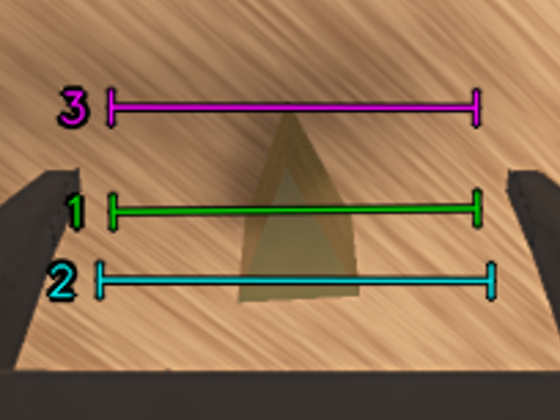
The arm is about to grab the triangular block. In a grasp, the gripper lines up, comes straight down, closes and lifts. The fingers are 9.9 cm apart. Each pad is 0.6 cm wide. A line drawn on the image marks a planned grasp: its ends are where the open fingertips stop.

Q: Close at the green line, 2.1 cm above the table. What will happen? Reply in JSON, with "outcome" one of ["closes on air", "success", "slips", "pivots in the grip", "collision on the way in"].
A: {"outcome": "success"}
